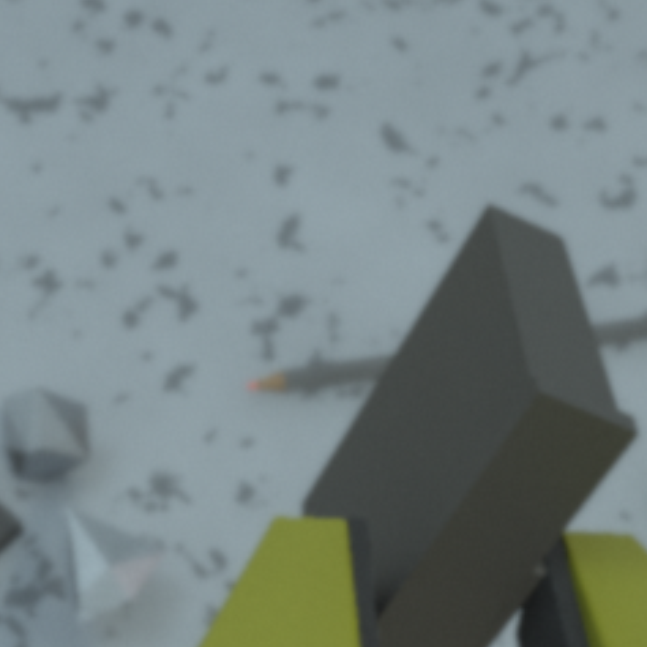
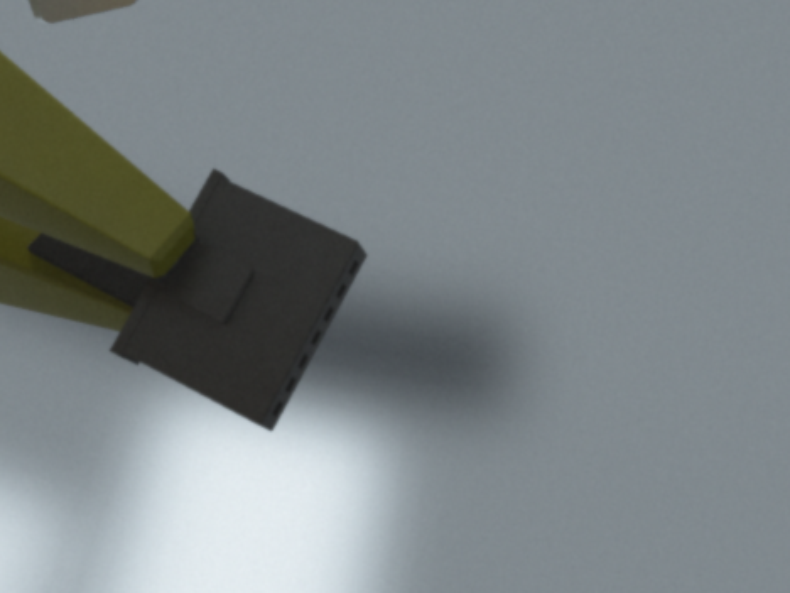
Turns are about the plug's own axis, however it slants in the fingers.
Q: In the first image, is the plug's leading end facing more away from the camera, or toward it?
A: Away

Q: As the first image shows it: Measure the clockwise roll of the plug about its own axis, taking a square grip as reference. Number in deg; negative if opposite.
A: 22
